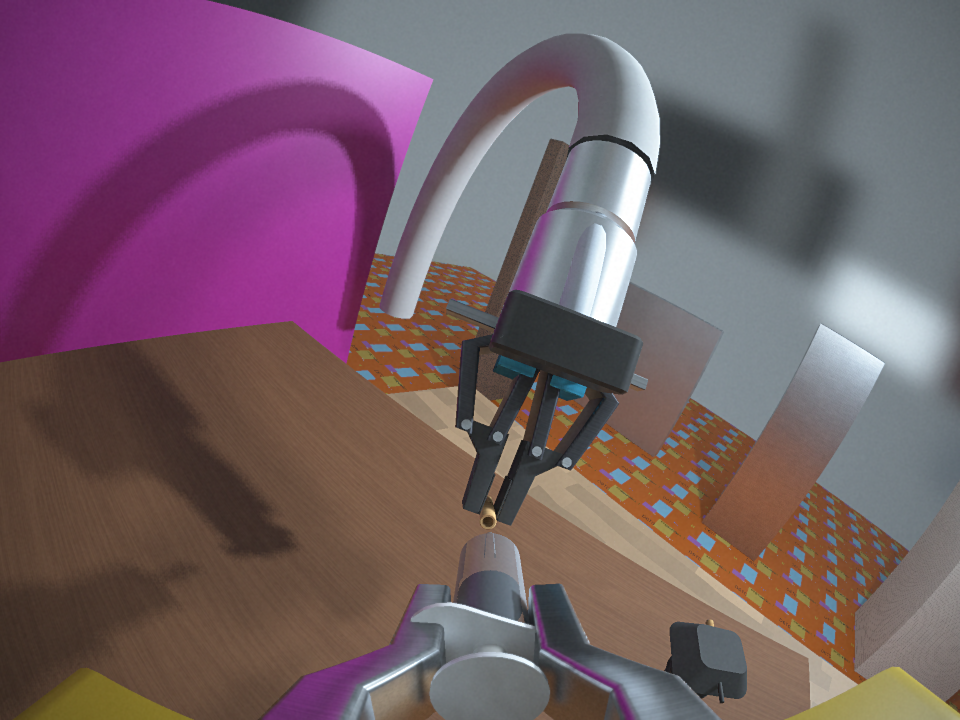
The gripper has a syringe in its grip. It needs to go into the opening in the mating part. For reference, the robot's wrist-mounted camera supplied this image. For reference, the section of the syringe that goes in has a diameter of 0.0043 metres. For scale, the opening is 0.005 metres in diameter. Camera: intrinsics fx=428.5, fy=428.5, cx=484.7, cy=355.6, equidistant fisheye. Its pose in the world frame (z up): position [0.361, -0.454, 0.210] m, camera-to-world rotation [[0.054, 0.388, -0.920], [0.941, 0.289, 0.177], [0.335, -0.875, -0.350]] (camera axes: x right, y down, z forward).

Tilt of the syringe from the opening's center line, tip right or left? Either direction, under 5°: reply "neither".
neither

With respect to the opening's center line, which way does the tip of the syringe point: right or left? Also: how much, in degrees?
3° right

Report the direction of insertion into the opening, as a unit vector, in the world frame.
[-0.90, 0.16, -0.40]

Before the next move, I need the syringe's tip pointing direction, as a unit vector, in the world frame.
[-0.92, 0.18, -0.34]

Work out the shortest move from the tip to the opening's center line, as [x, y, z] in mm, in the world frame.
[0.0, 0.0, 0.0]

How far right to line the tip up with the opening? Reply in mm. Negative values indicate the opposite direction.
0.0

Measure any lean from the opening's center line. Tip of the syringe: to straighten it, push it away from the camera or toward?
Away

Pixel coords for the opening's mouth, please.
(488, 522)

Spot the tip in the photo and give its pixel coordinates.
(489, 535)

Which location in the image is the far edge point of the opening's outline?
(488, 527)

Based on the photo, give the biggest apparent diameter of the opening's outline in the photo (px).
11

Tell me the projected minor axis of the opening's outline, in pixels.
10

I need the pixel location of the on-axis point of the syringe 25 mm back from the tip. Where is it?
(489, 564)

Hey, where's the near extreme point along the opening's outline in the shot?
(487, 516)

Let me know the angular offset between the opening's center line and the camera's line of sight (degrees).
19

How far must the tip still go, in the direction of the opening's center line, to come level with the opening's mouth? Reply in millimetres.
17.0 mm

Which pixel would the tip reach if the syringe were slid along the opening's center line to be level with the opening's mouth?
(488, 522)
